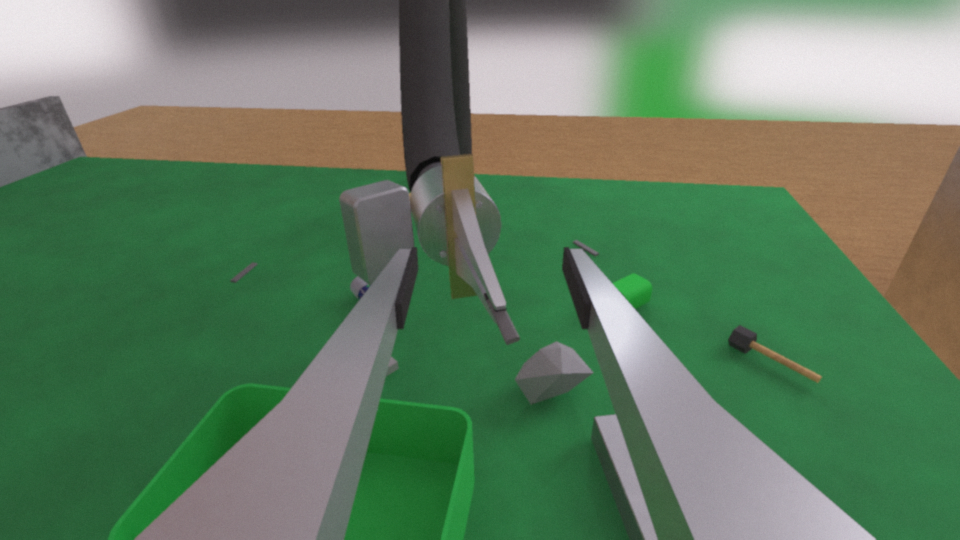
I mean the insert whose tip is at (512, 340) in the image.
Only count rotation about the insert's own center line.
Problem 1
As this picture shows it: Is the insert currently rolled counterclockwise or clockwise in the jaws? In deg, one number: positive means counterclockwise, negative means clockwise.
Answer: 13
